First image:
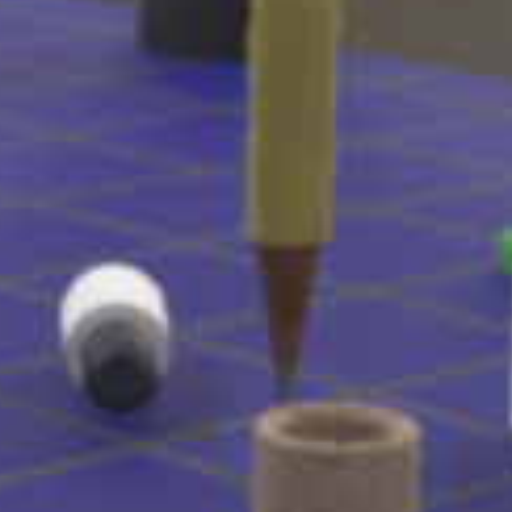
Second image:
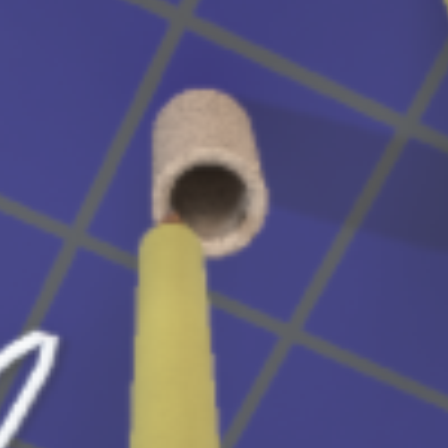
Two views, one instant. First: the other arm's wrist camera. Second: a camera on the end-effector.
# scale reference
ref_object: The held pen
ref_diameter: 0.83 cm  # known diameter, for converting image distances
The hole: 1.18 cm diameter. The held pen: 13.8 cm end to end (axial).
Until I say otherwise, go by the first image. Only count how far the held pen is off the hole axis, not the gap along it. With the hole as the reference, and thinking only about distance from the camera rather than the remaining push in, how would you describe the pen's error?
Further from the camera than the target
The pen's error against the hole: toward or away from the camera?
Away
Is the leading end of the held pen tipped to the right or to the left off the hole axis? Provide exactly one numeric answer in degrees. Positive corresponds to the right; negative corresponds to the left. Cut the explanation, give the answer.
0
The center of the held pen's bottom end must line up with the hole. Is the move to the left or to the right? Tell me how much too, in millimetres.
right, 5 mm
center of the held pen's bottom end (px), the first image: (284,404)
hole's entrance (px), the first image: (337,424)
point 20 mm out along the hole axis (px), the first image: (342,230)
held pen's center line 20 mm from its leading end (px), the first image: (289,210)
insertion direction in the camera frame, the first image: [0.00, 0.95, 0.32]
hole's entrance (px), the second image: (209,204)
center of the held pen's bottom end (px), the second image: (170,210)
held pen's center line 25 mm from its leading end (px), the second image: (171,274)
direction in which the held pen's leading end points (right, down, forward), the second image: [0.02, -0.36, 0.93]
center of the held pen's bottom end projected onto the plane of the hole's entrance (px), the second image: (170,206)
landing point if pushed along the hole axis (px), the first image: (283,419)
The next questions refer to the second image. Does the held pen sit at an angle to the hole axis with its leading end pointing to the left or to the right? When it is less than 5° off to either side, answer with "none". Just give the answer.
none
